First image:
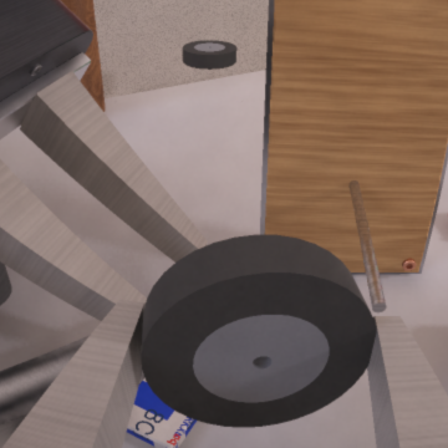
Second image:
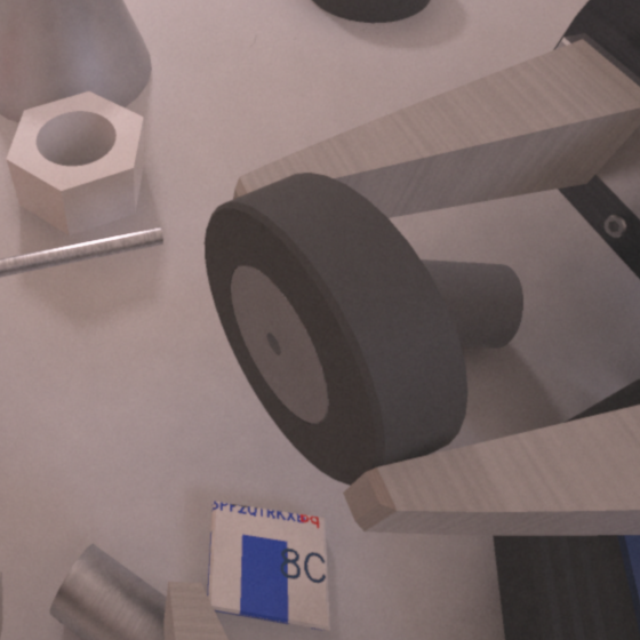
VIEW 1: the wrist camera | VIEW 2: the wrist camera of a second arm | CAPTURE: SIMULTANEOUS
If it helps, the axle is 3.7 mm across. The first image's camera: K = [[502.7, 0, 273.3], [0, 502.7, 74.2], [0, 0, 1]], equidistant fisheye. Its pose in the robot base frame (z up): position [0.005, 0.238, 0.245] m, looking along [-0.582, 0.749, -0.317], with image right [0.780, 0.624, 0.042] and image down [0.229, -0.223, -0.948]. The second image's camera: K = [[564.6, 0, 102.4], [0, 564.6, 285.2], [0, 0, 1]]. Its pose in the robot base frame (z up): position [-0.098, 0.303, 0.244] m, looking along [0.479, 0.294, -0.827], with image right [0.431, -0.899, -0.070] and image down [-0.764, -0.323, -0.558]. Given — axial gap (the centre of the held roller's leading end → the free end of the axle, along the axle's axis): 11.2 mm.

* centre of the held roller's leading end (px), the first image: (253,320)
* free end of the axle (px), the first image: (379,307)
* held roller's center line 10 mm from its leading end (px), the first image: (259,350)
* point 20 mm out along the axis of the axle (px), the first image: (390,366)
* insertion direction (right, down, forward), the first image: [0.03, -0.32, 0.95]
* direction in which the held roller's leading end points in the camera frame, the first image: [-0.17, -0.27, 0.95]
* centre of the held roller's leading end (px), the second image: (273,343)
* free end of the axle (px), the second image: (161,235)
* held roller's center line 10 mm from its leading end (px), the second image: (325,320)
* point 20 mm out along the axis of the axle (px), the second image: (254,217)
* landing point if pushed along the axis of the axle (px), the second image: (209,357)
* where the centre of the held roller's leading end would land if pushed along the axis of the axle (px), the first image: (256,288)
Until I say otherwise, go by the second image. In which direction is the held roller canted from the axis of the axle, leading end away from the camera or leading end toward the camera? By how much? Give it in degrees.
toward, 3.6°
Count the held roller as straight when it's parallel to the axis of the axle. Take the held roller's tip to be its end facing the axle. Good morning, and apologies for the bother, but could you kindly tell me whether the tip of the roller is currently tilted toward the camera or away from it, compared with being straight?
Toward
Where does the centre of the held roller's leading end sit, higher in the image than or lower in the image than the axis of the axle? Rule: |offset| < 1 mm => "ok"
lower
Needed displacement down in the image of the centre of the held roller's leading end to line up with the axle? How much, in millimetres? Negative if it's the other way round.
-23.9
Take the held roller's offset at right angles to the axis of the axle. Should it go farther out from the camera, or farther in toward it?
Farther out from the camera, 21.8 mm.
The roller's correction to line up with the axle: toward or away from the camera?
Away
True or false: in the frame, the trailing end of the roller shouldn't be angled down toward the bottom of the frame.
False
